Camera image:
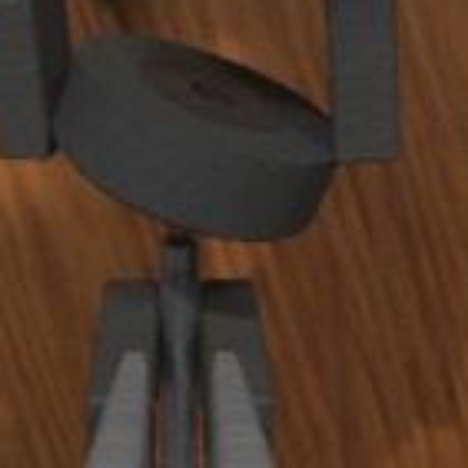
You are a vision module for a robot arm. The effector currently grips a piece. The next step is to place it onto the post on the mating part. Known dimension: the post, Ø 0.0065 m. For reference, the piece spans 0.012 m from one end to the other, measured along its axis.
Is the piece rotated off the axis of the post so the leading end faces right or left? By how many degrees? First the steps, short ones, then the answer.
Leading end at (183, 169)
10 mm back along its center line: (207, 108)
If it were straight, that would be at (183, 102)
The difference has a component of 24.4 px right
At about 7.16 px/mm, that's 24.4 / 7.16 = 3.4 mm
Its back end leans asin(3.4 / 10) = 20° that way, so its leading end points left
So: Left, 20 deg

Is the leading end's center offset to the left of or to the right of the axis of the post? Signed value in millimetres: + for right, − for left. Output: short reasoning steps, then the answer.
Leading end at (183, 169), post at (179, 230)
Gap along the axis ≈ 11.4 mm
Pushed straight on, it lands at (183, 241)
Its miss has a component of 3.4 px right
Scale that way ≈ 6.82 px/mm
Offset = 3.4 / 6.82 = 0.5 mm
So: 0.5

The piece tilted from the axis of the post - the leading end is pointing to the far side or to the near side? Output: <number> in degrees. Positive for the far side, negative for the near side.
5

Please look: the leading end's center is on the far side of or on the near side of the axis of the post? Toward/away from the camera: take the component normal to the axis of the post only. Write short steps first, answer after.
Leading end at (183, 169), post at (179, 230)
Gap along the axis ≈ 11.4 mm
Pushed straight on, it lands at (183, 241)
Its miss has a component of 10.9 px to the near side
Scale that way ≈ 2.56 px/mm
Offset = 10.9 / 2.56 = 4.3 mm
So: Near side

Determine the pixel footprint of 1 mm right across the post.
6.7
